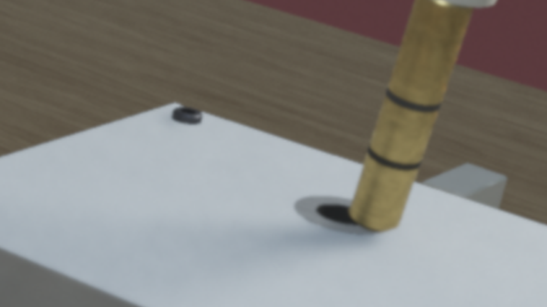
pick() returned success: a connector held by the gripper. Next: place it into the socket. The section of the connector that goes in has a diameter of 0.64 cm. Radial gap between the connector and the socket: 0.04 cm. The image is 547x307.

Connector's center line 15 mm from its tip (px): x=408, y=112
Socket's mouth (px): x=343, y=214
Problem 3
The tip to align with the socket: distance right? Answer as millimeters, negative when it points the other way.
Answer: -3.7
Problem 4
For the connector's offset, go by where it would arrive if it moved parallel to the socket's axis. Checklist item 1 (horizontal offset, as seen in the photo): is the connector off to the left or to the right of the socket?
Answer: Right
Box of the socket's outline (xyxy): [315, 203, 371, 225]
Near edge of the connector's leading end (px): x=370, y=231
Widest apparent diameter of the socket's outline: 57 px
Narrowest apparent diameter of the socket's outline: 19 px
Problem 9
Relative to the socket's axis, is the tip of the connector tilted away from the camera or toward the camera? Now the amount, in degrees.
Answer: 7° away
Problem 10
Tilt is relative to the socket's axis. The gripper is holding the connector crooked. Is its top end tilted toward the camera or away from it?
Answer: toward
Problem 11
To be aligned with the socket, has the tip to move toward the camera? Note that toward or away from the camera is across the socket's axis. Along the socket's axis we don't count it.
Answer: No
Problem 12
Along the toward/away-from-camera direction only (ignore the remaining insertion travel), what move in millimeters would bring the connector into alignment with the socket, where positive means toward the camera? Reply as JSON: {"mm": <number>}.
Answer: {"mm": -4.7}
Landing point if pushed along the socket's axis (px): x=369, y=233
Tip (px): x=372, y=223
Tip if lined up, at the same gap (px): x=345, y=204
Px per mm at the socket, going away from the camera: 2.7
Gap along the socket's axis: 1.4 mm
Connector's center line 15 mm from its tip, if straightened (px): x=400, y=105
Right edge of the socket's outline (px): x=370, y=220
